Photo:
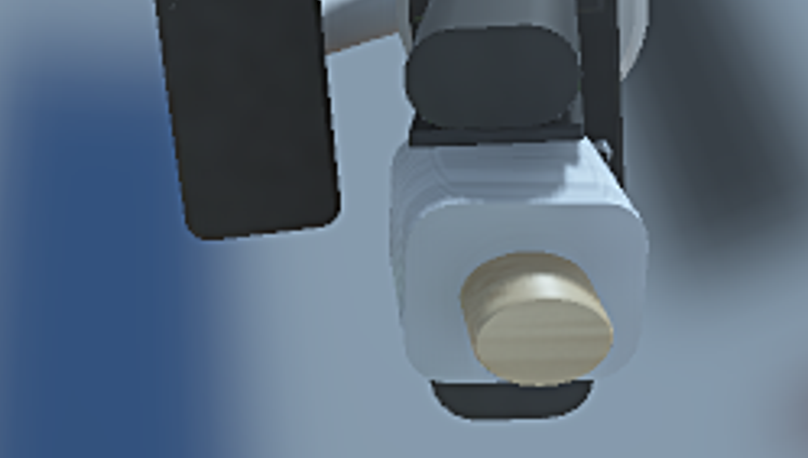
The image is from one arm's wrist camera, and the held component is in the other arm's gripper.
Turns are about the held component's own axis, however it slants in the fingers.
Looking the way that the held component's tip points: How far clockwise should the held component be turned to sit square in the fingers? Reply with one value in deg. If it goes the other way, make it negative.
6

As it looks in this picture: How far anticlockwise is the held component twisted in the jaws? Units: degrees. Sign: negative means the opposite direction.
-6

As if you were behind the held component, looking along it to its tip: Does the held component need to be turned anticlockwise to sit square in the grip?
No
